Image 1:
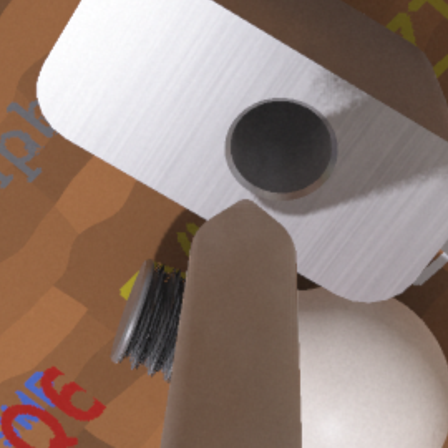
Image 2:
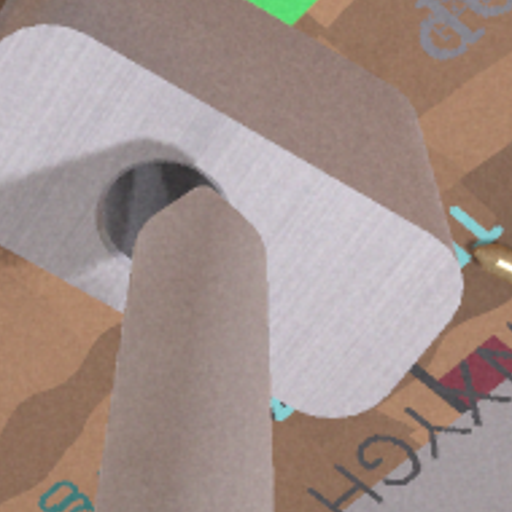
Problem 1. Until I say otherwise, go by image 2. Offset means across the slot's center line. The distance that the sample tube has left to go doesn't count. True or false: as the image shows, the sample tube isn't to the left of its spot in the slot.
True
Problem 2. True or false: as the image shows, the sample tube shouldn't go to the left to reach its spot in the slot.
False
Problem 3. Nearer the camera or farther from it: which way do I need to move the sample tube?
Farther from it.
